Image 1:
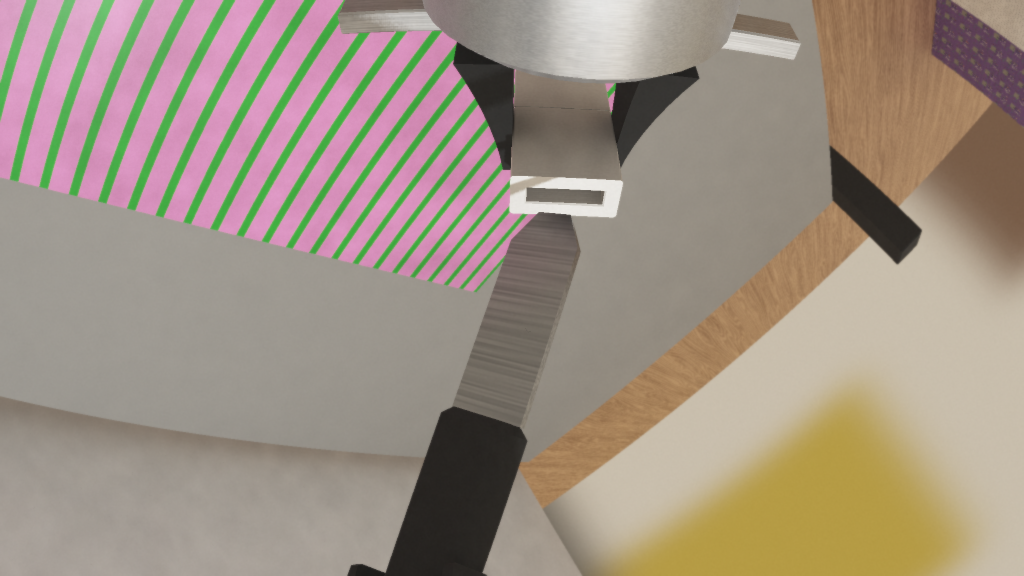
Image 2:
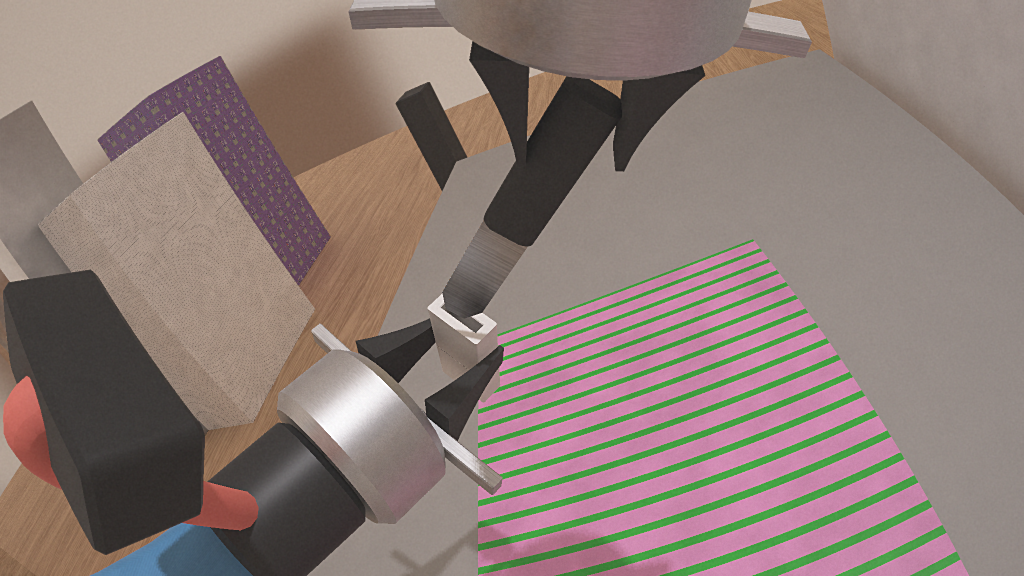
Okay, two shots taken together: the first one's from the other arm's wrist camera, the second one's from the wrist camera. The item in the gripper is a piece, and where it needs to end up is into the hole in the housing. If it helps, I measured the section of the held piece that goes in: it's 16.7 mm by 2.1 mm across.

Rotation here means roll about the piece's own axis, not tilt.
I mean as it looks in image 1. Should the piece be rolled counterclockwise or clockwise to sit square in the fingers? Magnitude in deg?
counterclockwise, 12°

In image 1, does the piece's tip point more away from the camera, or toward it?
away

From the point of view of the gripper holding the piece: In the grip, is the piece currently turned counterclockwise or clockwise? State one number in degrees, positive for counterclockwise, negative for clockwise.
-12

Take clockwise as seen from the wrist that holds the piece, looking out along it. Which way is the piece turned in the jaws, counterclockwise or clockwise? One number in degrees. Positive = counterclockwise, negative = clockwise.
-12

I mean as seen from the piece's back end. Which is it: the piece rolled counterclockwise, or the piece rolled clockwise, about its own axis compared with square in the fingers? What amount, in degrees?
clockwise, 12°
